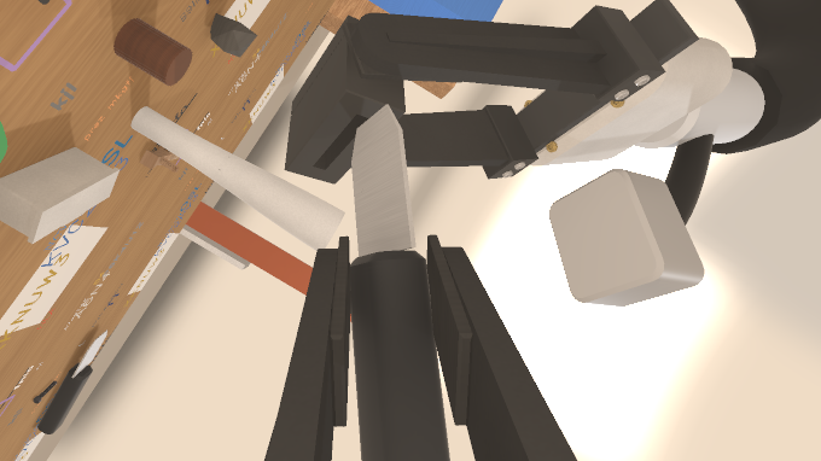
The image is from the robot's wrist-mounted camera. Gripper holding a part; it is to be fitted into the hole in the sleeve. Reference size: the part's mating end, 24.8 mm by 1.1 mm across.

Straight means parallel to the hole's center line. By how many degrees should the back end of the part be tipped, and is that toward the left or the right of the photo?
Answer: 5.0°, toward the left.

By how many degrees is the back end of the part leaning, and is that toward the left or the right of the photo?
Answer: 5.0°, toward the right.

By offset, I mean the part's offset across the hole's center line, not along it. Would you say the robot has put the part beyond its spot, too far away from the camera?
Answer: No

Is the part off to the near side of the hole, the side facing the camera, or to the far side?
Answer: near

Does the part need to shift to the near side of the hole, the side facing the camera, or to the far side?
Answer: far

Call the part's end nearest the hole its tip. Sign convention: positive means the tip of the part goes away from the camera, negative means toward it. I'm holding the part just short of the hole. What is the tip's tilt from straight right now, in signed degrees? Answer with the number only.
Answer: -17.0

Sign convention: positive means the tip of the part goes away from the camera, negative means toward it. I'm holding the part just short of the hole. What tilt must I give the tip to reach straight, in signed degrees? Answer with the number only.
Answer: 17.0

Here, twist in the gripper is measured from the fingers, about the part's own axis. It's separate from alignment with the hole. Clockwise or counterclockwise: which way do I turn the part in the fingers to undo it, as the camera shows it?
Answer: counterclockwise

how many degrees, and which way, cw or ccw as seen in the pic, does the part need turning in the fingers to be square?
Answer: 26.6° ccw

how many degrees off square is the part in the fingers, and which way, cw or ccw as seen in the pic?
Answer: 26.6° cw

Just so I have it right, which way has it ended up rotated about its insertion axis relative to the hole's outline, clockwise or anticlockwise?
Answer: Anticlockwise

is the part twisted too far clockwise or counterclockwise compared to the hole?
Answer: counterclockwise

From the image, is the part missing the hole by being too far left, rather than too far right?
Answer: No
